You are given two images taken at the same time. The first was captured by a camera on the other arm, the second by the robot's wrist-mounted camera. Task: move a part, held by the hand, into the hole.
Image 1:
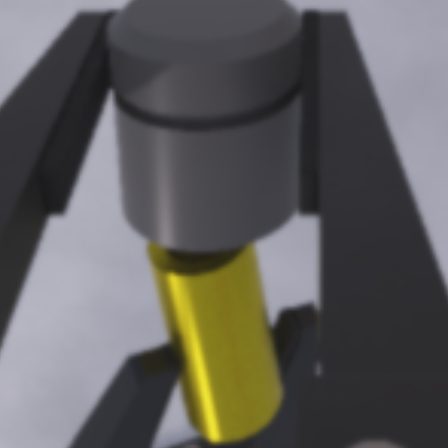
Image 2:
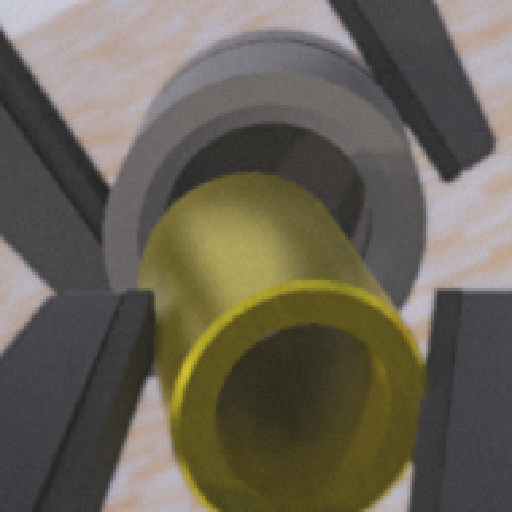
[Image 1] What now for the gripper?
Swing the part's rear end 7° to the left and 3° toward the viewer, pivoting on its tip. Shift the part 1.8 mm to the right and 0.6 mm toward the viewer. Then push it straight in.
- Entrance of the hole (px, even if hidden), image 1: (213, 193)
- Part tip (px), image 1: (199, 236)
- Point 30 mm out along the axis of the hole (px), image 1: (221, 393)
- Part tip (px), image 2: (243, 274)
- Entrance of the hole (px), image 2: (268, 230)
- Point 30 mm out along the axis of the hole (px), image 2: (257, 368)
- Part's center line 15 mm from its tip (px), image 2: (273, 342)
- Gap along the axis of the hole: 6.4 mm
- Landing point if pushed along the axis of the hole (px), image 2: (246, 250)
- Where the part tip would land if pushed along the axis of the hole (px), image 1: (197, 191)
